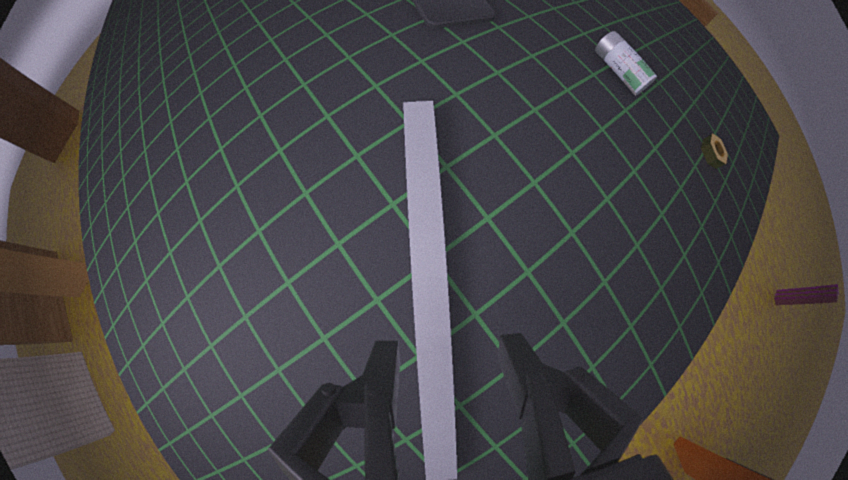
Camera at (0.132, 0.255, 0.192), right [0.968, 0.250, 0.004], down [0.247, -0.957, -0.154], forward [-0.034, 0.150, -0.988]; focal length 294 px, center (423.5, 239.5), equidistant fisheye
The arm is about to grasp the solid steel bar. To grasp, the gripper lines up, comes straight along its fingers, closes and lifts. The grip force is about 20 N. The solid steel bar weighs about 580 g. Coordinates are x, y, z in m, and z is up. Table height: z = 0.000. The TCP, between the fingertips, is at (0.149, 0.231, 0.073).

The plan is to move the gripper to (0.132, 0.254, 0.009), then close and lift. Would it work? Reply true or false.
true
